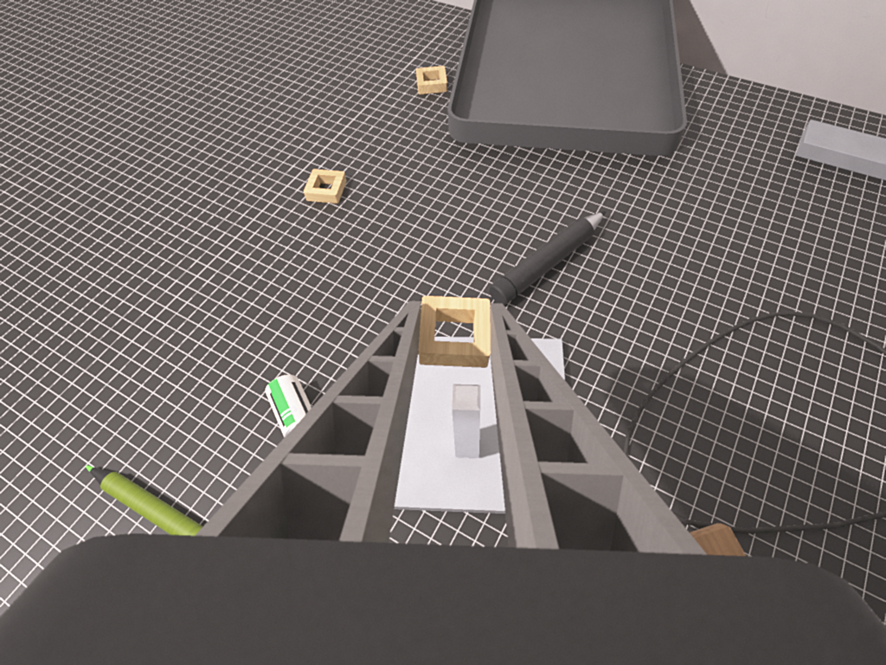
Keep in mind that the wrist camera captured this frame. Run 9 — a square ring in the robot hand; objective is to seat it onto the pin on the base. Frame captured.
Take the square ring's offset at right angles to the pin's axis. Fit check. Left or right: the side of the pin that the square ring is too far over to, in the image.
Left
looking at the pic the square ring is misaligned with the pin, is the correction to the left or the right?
to the right
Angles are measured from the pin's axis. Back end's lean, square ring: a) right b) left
a
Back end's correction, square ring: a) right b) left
b
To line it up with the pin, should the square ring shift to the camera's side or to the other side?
the camera's side
